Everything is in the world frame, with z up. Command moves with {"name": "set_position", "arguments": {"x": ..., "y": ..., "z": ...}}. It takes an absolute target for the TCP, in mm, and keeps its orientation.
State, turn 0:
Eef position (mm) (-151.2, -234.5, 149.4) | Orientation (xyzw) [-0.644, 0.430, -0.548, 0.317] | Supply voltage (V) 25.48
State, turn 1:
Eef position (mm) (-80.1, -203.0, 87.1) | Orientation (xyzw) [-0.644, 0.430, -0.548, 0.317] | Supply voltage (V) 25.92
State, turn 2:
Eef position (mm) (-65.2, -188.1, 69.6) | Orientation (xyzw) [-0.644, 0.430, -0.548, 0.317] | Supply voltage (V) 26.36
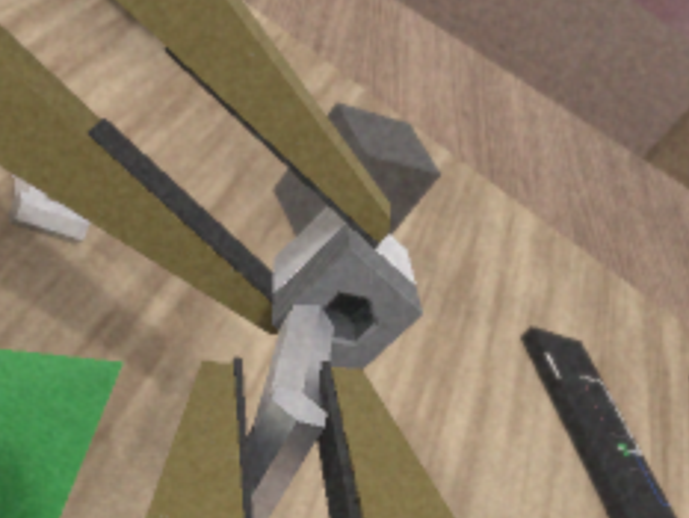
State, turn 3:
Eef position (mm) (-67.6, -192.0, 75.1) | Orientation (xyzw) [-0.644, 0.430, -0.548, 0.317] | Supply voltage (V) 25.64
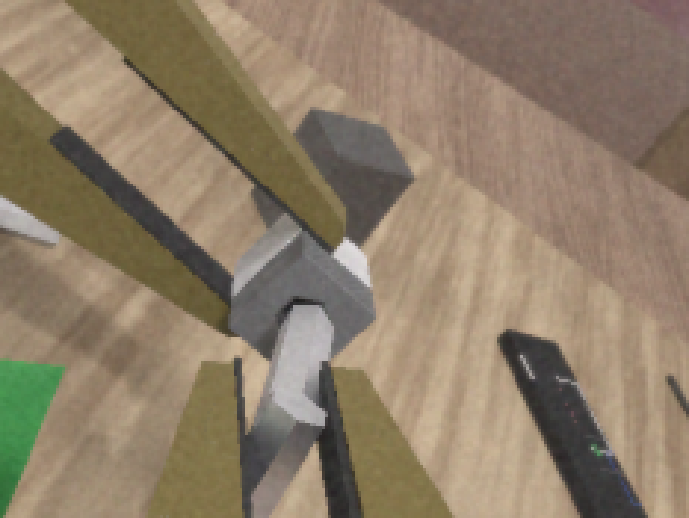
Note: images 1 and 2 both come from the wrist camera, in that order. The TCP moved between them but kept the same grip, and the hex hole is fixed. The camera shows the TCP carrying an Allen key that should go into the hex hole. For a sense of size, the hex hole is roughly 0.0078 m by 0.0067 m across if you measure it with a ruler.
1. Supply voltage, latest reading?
25.64 V
